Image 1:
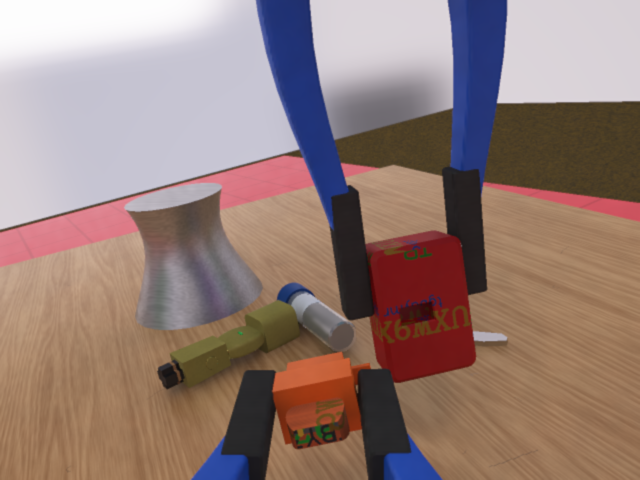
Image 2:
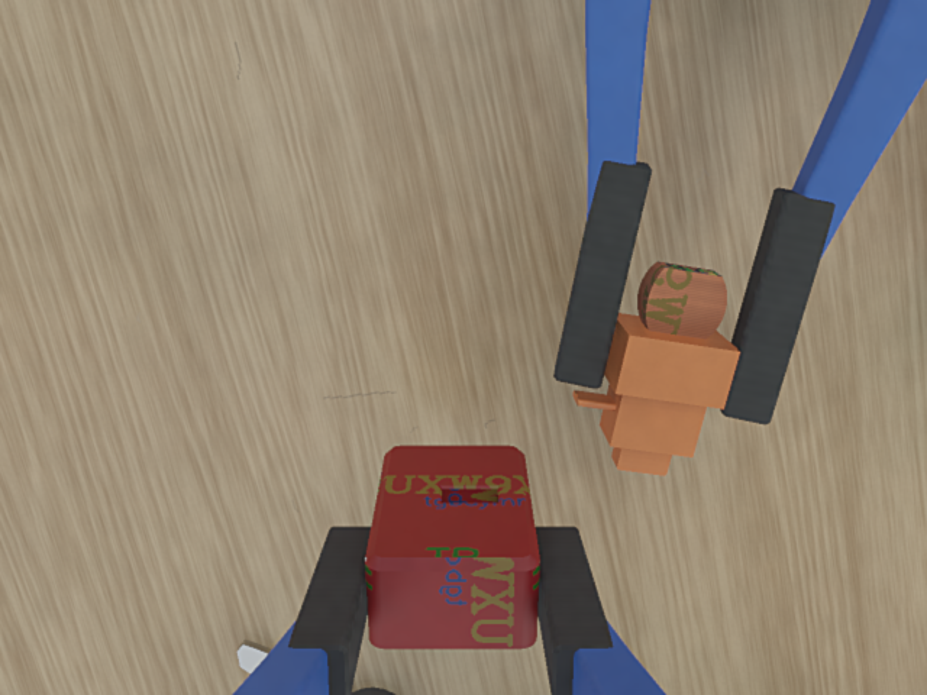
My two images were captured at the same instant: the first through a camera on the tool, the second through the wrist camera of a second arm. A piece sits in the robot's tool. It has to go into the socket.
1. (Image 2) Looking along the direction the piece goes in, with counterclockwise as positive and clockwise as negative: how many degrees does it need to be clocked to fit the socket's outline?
-3°
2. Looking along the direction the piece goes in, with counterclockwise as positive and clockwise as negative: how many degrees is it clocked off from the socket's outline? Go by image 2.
3°
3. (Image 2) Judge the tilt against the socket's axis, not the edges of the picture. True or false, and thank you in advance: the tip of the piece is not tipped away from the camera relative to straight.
True
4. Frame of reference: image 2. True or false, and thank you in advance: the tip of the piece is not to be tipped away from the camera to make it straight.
False
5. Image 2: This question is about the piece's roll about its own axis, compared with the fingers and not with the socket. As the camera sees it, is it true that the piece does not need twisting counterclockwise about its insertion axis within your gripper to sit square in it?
Yes
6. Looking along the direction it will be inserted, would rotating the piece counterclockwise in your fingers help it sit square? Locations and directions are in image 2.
No
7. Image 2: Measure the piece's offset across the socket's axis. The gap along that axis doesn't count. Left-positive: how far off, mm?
-29.3 mm
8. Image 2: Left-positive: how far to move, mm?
29.3 mm
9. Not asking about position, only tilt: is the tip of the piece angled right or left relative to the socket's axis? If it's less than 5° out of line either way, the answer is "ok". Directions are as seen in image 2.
left
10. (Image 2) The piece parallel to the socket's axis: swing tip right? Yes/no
yes
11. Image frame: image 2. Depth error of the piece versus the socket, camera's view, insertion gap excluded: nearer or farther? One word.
farther
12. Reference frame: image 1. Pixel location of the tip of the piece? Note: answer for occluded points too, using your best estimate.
(318, 364)
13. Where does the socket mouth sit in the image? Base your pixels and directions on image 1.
(417, 314)
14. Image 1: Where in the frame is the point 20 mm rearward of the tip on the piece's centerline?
(318, 398)
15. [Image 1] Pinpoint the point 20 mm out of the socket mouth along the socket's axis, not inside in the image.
(442, 334)
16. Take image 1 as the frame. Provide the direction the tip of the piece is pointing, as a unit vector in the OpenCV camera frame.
[0.00, -0.21, 0.98]
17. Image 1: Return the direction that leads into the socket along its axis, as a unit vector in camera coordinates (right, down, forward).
[-0.16, -0.13, 0.98]
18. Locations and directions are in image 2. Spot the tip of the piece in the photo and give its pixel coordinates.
(638, 467)
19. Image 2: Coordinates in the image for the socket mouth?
(469, 494)
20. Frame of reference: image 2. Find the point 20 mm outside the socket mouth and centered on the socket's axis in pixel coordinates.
(470, 387)
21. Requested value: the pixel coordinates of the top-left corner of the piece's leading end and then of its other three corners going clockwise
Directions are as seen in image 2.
(612, 458), (658, 464), (664, 476), (617, 469)
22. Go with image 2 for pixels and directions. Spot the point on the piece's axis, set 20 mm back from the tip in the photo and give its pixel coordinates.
(664, 364)
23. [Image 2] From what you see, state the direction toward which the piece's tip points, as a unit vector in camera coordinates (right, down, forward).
[-0.17, 0.94, 0.31]
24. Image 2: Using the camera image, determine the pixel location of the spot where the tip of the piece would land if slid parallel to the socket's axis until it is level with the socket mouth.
(637, 472)
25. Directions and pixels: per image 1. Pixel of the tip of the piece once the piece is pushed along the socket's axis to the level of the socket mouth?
(317, 363)
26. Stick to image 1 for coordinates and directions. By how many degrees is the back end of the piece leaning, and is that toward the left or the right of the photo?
9°, toward the left.
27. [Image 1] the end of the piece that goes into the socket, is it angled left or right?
right
